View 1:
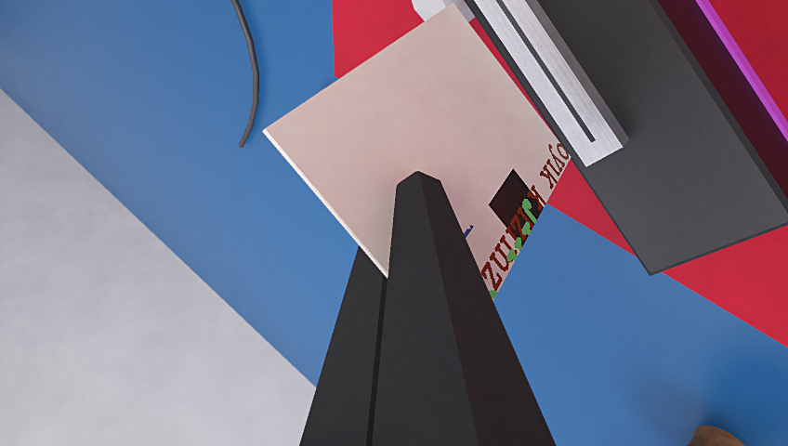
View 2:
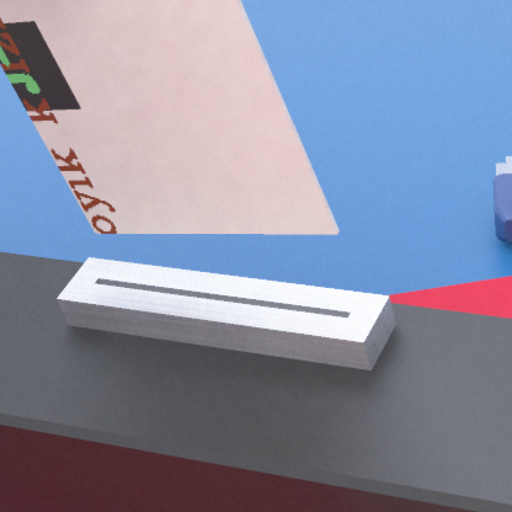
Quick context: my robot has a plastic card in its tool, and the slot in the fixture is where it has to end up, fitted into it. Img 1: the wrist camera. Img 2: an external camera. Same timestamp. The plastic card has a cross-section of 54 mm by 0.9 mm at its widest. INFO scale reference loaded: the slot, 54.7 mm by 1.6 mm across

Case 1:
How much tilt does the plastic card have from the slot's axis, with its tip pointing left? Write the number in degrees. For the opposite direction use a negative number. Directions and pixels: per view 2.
-7
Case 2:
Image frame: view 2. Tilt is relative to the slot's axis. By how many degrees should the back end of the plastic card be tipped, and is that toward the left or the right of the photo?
7°, toward the right.
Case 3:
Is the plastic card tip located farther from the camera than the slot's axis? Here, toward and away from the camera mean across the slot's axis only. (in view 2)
yes
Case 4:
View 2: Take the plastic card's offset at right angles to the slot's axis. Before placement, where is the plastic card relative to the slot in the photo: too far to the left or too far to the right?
It's too far to the right.
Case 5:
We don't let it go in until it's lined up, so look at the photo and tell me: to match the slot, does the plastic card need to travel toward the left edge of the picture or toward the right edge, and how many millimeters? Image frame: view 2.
Toward the left edge, 2.8 mm
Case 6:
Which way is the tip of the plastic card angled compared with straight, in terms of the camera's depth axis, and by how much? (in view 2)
Toward the camera, 4°
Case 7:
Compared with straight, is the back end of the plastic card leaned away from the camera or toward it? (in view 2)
Away from the camera
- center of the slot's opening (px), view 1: (540, 62)
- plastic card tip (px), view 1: (512, 82)
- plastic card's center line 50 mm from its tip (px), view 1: (443, 160)
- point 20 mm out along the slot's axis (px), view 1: (513, 80)
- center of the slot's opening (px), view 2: (218, 297)
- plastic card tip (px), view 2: (212, 233)
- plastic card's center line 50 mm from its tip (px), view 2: (97, 1)
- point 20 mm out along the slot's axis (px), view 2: (189, 214)
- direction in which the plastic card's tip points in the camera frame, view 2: [0.29, 0.73, 0.61]
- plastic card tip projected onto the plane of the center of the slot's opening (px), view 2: (228, 281)
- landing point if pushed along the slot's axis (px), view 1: (528, 71)
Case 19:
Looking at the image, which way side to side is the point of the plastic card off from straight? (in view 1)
Left
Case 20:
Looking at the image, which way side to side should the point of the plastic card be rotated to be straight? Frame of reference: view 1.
Right
